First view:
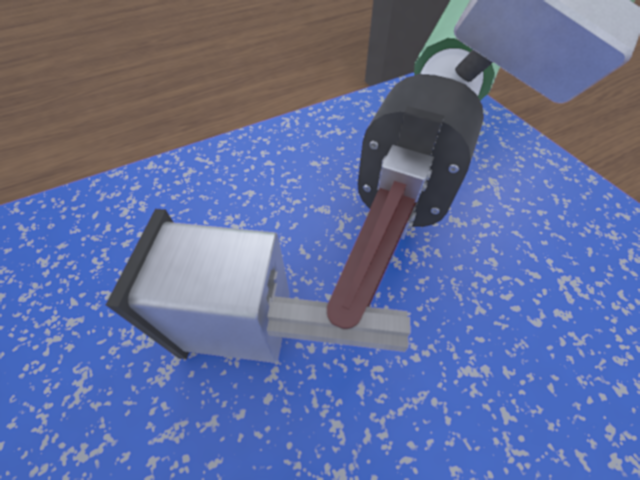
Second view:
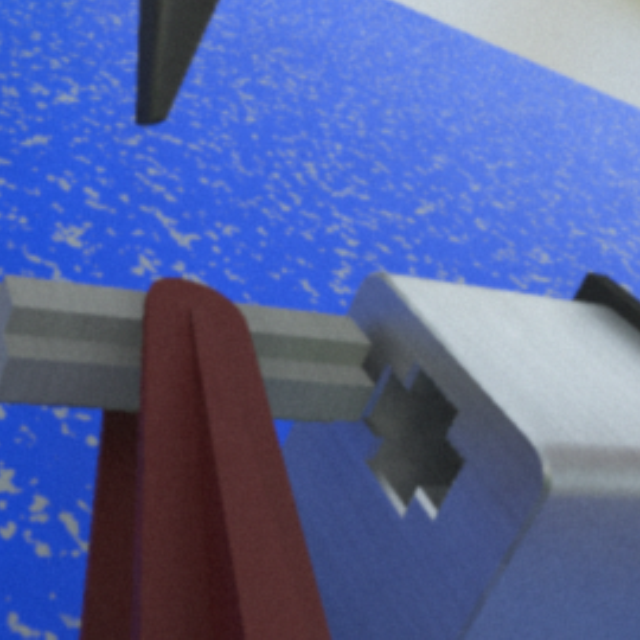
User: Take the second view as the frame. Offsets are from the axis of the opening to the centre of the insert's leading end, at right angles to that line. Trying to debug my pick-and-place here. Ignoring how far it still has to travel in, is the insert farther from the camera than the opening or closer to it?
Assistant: Farther
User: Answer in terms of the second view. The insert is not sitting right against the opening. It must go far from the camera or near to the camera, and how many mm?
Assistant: Near to the camera, by 11.9 mm.
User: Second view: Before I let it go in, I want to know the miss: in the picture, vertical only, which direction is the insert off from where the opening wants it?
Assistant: Up
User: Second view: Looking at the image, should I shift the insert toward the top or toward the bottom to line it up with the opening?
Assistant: Shift it toward the bottom of the image.
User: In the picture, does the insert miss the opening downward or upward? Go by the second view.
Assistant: It misses upward in the picture.
